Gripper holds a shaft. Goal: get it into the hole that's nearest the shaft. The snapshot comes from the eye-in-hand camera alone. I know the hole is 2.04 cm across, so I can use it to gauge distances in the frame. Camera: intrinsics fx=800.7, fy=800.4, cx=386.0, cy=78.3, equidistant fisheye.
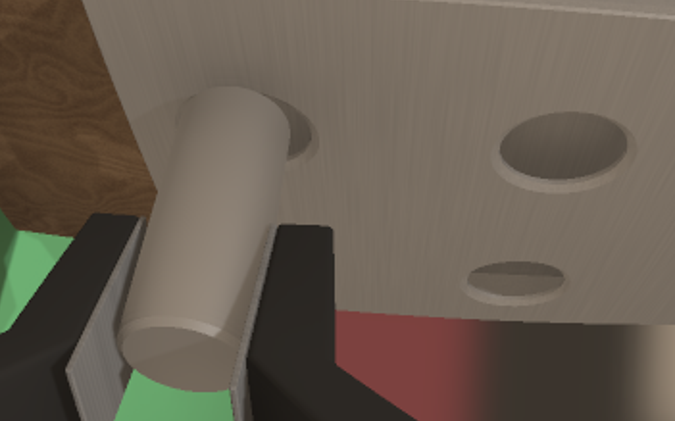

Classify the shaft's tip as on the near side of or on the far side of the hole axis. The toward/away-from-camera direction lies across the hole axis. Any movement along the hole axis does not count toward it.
Near side
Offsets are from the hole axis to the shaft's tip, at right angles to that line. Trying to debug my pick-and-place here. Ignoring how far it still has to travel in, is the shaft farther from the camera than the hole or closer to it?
Closer
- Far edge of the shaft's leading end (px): [229, 158]
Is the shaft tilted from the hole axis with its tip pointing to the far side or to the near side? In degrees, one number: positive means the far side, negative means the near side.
13
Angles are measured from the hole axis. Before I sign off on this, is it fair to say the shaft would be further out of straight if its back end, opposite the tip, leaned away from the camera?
No
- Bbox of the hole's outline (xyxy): [183, 94, 310, 168]
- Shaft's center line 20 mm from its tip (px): [212, 228]
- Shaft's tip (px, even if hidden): [236, 125]
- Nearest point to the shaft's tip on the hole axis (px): [243, 149]
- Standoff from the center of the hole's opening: 3.0 mm
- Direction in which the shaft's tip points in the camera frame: [0.02, -0.63, 0.78]
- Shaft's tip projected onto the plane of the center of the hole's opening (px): [239, 108]
